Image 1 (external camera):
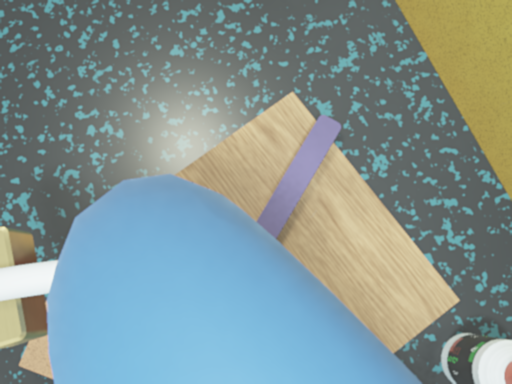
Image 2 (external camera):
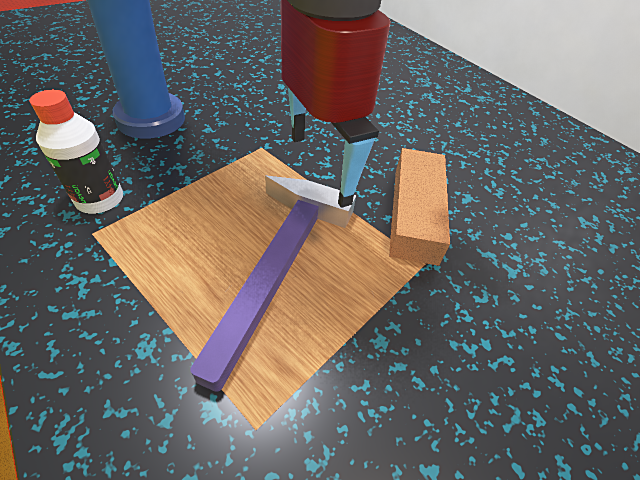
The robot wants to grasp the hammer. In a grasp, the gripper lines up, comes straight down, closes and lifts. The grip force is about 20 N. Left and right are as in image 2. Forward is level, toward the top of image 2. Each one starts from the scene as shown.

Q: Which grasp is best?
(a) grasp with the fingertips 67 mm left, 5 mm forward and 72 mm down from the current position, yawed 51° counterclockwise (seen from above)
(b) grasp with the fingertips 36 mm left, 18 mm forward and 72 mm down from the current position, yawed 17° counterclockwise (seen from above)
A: (b)

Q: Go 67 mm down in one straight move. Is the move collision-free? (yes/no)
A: no

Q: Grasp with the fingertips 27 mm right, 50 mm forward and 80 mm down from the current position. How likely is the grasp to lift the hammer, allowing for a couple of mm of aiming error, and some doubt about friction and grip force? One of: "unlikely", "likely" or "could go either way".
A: unlikely

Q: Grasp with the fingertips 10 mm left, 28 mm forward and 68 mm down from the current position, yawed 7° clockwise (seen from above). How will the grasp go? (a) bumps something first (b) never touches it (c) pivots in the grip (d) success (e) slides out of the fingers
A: d
